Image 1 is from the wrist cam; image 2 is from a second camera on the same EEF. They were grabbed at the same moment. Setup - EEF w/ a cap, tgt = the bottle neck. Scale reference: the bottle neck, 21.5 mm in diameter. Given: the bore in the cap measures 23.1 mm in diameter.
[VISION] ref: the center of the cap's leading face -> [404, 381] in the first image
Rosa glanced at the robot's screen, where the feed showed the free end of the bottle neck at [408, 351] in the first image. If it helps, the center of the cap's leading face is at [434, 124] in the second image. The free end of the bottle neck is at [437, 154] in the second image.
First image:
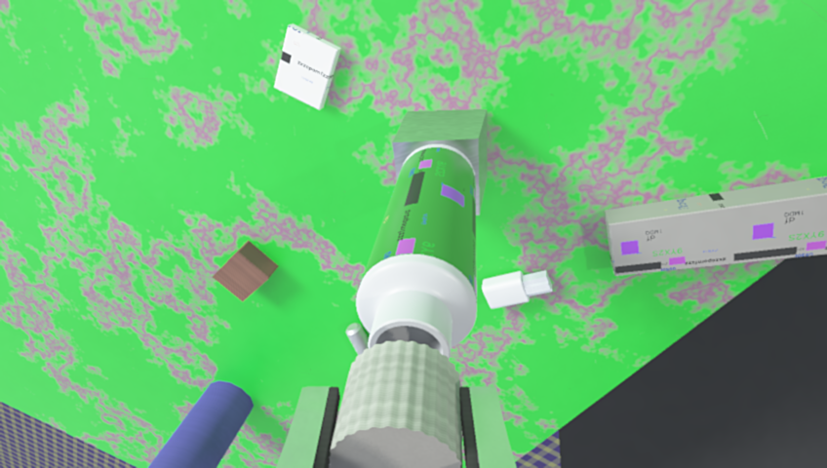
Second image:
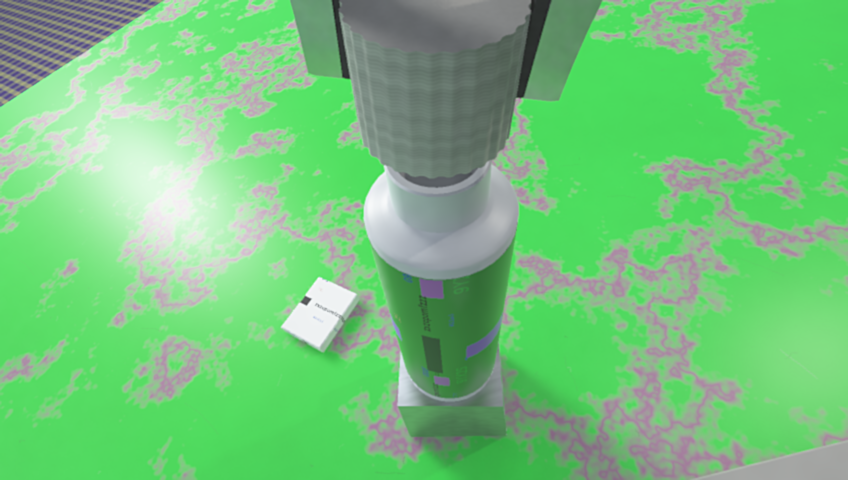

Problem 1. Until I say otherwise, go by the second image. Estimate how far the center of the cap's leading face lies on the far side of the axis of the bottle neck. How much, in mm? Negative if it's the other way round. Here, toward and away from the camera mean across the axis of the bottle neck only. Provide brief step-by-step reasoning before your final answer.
The second image: leading end at [434, 124], bottle neck at [437, 154]
The first image: leading end at [404, 381], bottle neck at [408, 351]
Let g be the gap along the axis, d the offset away from the second image's camera, and s the offset to the right in the second image
s ≈ -0.1 mm
In the second image it looks 5.4 mm out along the axis: 0.73 g + 0.69 d = 5.4
In the first image it looks 7.1 mm out along the axis: 0.73 g - 0.66 d - 0.18 s = 7.1
Solving: g = 8.6 mm, d = -1.2 mm
Answer: -1.2
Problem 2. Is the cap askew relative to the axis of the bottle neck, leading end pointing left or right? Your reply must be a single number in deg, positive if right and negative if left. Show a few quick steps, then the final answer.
Leading end at [434, 124]
20 mm back along its center line: [434, 14]
If it were straight, that would be at [427, 15]
The difference has a component of 6.7 px right
At about 6.91 px/mm, that's 6.7 / 6.91 = 1.0 mm
Its back end leans asin(1.0 / 20) = 3° that way, so its leading end points left
Answer: -3
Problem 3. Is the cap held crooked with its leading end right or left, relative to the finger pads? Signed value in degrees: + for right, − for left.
+4
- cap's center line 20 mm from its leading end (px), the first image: [395, 460]
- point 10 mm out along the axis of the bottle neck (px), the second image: [434, 113]
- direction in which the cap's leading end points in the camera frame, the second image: [0.02, 0.60, 0.80]
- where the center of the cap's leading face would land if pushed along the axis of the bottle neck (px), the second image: [436, 158]
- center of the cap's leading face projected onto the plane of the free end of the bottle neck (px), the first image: [408, 354]
